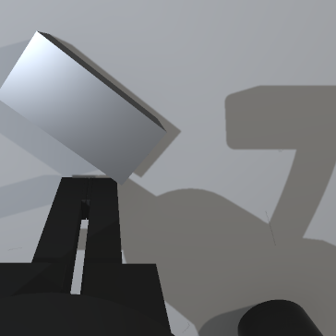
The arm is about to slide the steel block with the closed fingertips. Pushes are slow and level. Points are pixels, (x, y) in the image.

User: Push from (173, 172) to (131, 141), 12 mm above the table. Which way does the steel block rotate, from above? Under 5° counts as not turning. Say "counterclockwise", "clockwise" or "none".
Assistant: none
